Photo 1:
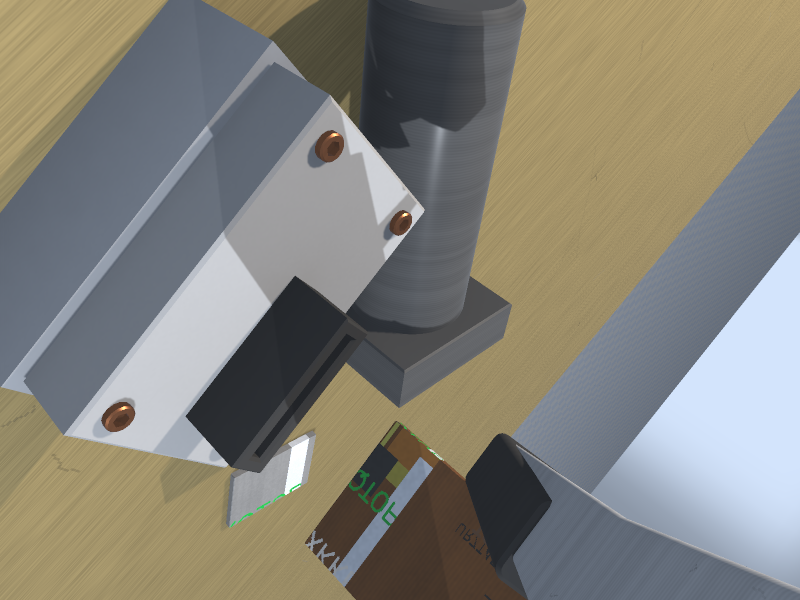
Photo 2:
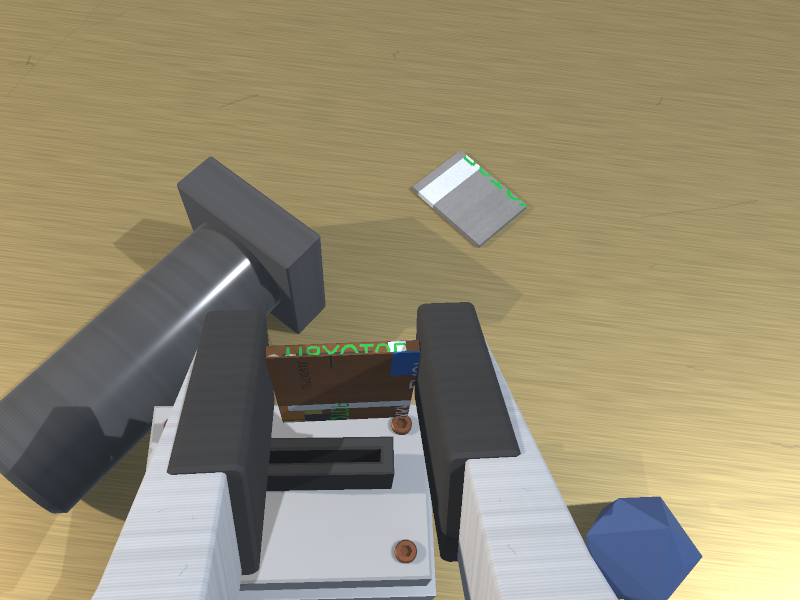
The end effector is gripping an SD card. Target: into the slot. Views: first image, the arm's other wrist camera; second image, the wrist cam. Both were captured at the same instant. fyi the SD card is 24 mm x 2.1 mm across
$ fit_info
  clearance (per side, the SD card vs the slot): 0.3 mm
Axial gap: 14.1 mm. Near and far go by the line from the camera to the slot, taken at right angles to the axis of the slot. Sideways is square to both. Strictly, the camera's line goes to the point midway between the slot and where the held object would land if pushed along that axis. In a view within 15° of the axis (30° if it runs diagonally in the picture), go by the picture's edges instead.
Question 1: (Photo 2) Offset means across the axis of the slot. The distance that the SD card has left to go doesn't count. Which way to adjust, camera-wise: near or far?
Near.

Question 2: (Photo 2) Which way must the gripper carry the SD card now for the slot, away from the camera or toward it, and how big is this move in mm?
Toward the camera, 3.6 mm.

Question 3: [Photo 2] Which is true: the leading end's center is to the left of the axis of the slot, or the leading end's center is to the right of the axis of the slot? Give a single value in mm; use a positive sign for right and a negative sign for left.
+5.4

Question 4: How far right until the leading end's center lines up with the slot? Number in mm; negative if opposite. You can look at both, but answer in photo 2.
-5.4

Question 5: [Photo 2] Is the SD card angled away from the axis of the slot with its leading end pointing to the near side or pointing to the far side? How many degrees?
0.0°

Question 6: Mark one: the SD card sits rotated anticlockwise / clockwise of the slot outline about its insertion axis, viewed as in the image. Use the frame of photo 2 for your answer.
anticlockwise
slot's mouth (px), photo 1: (303, 399)
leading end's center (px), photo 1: (352, 481)
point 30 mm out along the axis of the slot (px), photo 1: (435, 523)
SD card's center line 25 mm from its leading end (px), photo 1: (469, 596)
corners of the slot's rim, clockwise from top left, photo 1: (346, 337), (353, 341), (261, 460), (252, 457)
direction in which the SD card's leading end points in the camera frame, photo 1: [-0.69, -0.52, 0.50]
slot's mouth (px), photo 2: (322, 455)
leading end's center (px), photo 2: (345, 414)
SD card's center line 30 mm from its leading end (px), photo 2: (343, 353)
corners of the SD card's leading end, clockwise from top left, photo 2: (283, 412), (406, 406), (407, 417), (283, 423)
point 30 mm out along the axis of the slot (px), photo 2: (315, 408)
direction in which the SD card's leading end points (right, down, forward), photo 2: [-0.06, 0.46, 0.89]
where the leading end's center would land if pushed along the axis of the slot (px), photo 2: (346, 436)
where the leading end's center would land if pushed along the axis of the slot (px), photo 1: (297, 427)

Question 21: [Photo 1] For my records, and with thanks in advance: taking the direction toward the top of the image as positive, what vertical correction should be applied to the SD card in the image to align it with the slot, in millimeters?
+4.0 mm
